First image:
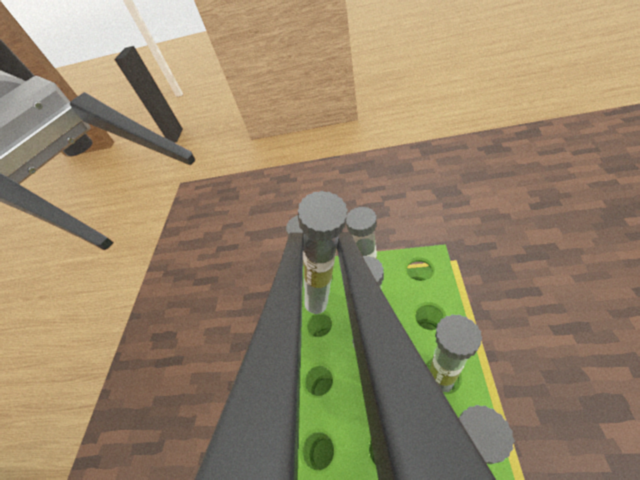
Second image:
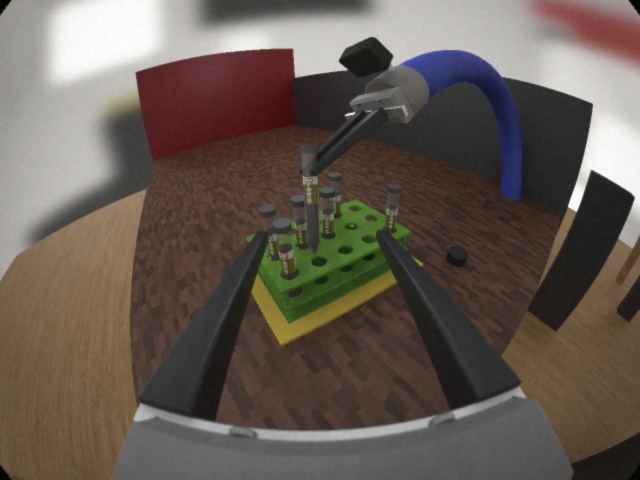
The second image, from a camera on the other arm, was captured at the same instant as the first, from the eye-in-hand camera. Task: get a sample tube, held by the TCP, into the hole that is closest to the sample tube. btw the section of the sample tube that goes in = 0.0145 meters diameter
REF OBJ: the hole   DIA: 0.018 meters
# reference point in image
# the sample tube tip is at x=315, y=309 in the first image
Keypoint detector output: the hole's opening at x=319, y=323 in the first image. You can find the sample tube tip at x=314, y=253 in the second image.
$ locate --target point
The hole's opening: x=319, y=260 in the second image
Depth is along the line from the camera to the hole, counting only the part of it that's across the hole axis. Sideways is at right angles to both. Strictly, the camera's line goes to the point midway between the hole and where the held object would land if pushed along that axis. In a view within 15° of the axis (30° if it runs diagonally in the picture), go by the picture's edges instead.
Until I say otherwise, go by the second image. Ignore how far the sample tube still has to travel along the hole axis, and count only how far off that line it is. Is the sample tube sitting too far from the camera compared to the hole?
No
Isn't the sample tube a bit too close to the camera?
Yes
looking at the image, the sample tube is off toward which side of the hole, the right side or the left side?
the left side
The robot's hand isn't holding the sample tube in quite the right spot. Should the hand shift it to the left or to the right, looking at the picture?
It should shift it to the right.
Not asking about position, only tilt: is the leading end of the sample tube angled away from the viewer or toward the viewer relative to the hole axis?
toward
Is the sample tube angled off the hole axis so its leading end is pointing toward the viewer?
yes
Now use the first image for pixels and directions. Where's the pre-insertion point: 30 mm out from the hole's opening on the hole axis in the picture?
x=309, y=303
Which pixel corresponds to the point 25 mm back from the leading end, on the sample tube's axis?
x=316, y=296
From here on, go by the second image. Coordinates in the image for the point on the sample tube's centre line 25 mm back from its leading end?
x=313, y=231
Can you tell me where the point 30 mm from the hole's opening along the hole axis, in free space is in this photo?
x=317, y=238
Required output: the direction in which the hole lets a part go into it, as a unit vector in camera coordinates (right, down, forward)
[0.05, 0.82, 0.57]
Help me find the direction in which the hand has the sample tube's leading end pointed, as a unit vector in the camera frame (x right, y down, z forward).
[0.05, 0.94, 0.34]
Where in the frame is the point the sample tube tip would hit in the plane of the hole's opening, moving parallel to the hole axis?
x=315, y=262
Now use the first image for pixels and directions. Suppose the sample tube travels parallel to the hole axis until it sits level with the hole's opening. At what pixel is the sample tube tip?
x=318, y=317
